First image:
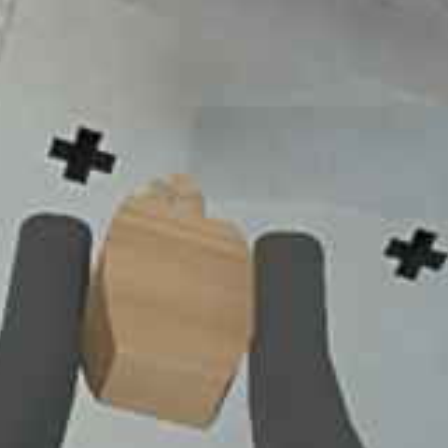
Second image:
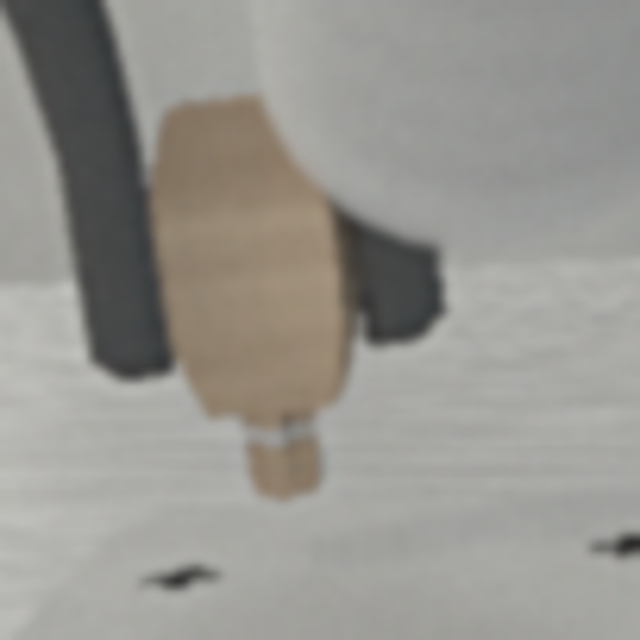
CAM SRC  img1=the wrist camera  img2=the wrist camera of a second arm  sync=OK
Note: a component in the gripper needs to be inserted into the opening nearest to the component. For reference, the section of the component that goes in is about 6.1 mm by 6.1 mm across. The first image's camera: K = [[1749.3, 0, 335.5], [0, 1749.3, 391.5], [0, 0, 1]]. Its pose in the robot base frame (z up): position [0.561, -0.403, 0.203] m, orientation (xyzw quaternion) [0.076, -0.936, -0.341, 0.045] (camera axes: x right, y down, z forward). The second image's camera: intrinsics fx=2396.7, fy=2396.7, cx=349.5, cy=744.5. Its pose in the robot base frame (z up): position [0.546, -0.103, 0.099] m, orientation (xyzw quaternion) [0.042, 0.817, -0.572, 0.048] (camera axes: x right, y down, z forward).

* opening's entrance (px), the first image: [82, 155]
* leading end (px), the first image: [176, 191]
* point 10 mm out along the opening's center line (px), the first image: [74, 209]
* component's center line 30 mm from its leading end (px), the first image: [164, 373]
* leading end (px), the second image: [289, 493]
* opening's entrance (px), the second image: [181, 578]
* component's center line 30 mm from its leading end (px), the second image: [239, 132]
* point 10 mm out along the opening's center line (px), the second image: [163, 464]
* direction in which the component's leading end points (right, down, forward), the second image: [0.13, 0.93, 0.34]
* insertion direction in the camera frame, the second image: [0.13, 0.93, 0.34]
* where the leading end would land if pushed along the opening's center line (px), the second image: [299, 559]
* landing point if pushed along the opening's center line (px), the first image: [178, 160]
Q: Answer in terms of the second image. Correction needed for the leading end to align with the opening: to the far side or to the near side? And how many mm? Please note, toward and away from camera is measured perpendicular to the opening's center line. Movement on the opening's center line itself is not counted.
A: near side, 0.3 mm
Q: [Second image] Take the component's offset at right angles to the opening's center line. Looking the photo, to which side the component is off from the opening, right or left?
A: Right
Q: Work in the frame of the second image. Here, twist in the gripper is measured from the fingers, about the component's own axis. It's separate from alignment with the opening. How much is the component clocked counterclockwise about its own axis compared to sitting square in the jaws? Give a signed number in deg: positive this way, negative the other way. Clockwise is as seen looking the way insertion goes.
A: -14
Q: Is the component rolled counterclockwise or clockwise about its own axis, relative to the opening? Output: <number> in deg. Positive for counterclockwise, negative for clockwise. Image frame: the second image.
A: 0
